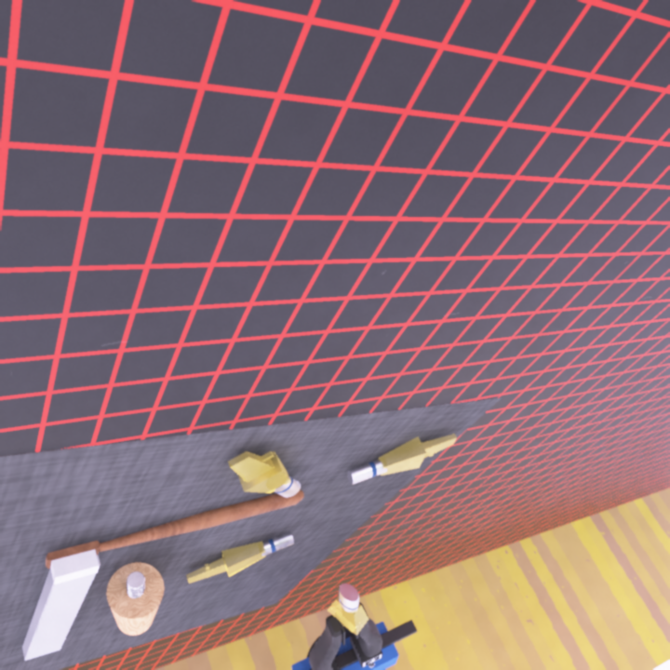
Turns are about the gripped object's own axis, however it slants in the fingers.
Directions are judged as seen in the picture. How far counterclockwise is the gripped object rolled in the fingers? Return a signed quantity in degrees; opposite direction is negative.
+27
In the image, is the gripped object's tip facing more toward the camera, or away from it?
toward
